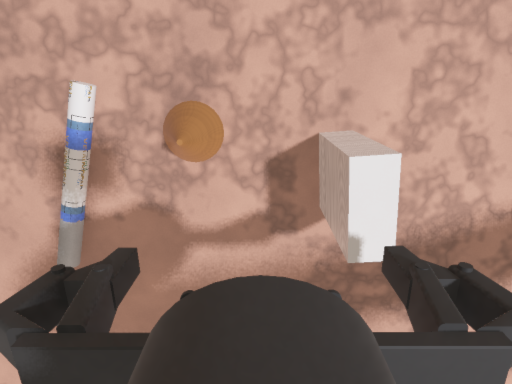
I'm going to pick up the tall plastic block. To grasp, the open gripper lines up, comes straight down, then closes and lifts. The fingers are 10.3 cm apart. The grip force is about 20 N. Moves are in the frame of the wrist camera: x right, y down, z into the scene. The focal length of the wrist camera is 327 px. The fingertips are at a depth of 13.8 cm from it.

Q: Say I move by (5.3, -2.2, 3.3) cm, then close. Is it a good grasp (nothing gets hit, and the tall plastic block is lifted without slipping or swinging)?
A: Yes
